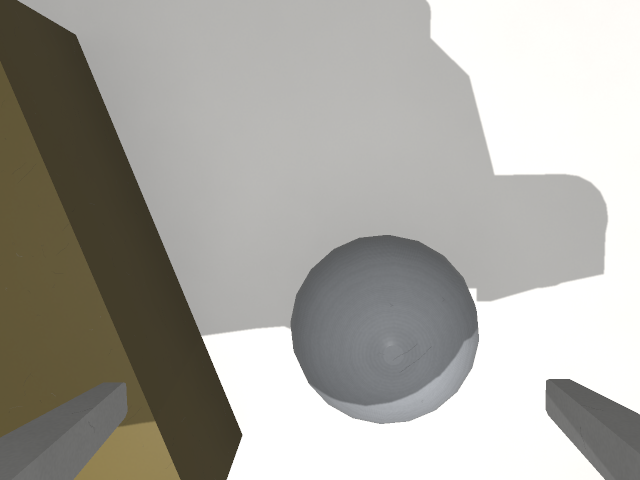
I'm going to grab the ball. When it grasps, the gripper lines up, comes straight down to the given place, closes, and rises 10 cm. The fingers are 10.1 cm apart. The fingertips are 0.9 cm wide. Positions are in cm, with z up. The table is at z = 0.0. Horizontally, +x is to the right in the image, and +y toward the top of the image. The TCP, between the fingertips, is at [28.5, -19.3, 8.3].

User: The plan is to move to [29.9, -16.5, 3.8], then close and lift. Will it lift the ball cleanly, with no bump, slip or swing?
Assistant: No
